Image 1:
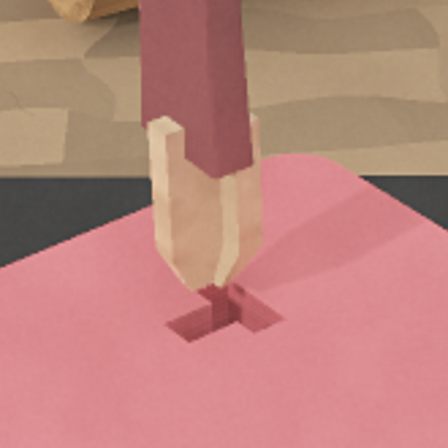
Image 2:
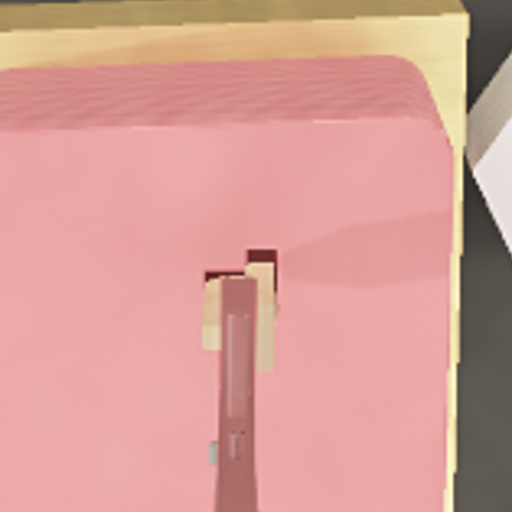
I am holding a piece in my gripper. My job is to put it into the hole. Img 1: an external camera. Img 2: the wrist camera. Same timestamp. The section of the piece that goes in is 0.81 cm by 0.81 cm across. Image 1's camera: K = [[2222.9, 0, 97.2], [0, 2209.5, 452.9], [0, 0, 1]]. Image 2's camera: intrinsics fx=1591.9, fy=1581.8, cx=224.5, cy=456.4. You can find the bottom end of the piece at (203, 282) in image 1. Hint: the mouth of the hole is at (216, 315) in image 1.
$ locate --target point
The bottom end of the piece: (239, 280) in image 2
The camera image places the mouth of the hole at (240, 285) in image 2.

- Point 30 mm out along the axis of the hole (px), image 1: (202, 27)
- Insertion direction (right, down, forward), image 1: [0.07, 0.79, 0.61]
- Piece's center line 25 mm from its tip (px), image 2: (237, 363)
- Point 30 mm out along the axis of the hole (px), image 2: (239, 386)
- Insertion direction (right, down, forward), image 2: [0.01, -0.46, 0.89]
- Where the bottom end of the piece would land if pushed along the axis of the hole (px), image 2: (239, 272)
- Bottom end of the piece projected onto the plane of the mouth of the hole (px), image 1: (205, 307)
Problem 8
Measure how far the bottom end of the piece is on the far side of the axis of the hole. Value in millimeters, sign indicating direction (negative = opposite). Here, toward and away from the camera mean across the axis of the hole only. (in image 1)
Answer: 1.4
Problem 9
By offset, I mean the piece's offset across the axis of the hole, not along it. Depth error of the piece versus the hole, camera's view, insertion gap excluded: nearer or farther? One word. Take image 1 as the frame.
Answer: farther
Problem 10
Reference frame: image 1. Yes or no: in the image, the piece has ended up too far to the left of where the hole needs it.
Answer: Yes
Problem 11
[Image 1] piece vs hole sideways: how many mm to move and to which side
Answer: 1.1 mm, right
